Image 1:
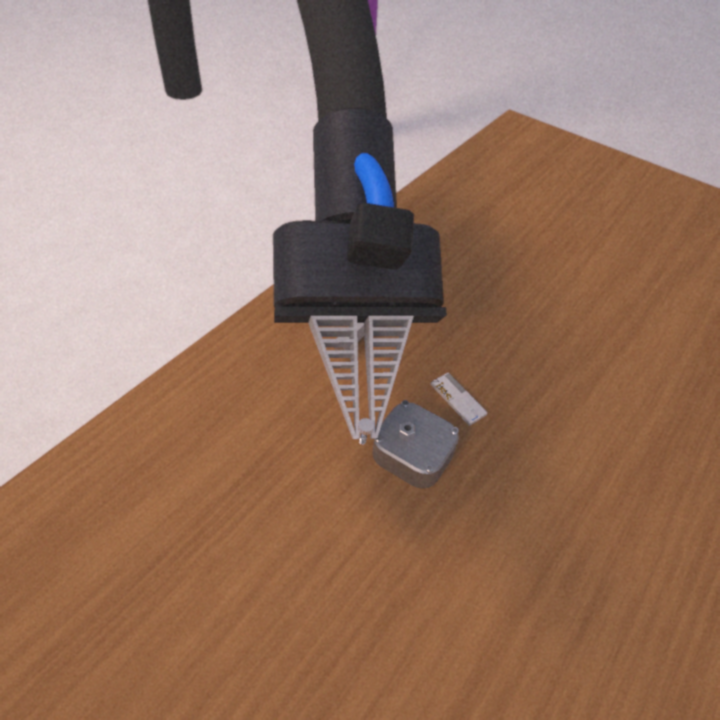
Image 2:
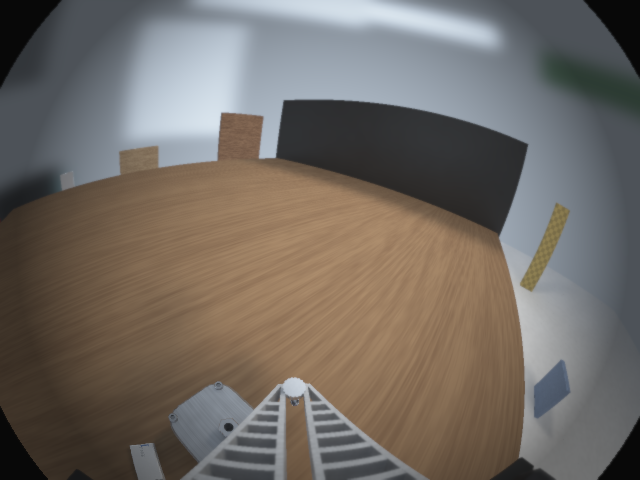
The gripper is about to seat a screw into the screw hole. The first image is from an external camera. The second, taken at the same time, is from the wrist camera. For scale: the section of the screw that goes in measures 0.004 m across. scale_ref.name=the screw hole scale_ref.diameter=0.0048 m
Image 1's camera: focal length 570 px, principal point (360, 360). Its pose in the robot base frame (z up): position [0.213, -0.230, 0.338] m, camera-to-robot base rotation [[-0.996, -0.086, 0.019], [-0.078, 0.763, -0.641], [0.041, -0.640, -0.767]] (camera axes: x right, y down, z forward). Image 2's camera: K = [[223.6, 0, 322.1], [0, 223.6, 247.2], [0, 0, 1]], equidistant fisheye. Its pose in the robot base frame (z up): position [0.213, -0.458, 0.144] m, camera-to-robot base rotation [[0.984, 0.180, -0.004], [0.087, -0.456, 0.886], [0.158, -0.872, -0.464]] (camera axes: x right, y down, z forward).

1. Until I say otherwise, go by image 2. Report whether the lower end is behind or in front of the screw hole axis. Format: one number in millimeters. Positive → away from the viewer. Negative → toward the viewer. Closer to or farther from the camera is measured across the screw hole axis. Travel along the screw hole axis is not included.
6
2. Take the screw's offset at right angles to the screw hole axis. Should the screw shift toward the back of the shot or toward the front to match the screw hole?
Toward the front
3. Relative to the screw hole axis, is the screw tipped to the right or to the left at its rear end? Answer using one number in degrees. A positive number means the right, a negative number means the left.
-4
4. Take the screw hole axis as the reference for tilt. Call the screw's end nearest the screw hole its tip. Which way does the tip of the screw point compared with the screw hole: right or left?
Right
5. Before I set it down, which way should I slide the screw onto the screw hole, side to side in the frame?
Left
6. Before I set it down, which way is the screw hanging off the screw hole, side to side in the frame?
Right
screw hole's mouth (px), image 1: (407, 427)
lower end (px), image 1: (362, 441)
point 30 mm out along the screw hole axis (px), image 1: (412, 400)
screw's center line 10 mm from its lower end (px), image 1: (364, 432)
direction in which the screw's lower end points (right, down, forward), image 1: [-0.12, 0.65, 0.75]
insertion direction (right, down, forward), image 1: [-0.04, 0.64, 0.77]
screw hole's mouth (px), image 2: (228, 427)
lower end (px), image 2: (294, 402)
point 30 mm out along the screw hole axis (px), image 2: (214, 406)
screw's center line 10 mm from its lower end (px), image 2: (294, 394)
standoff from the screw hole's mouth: 9 mm
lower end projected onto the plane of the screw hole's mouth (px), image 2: (293, 408)
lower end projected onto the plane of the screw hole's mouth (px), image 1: (361, 449)
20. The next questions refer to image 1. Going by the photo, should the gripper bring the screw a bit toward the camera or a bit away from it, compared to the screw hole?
A bit away from the camera, 21 mm.
